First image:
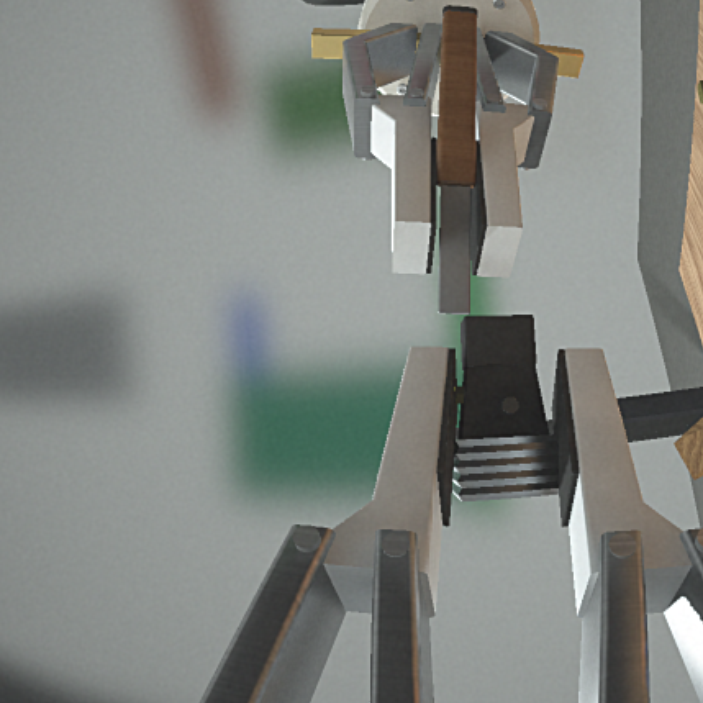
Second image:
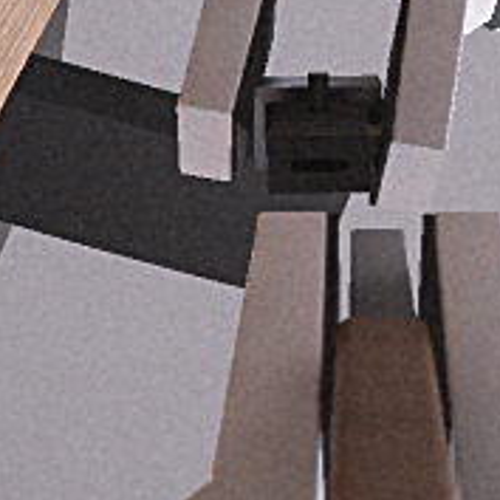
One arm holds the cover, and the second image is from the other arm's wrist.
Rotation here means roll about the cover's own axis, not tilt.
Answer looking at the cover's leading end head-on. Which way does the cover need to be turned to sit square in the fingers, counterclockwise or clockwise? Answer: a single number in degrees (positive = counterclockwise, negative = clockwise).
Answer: -10
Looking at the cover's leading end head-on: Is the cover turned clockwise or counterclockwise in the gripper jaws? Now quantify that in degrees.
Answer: 10° counterclockwise
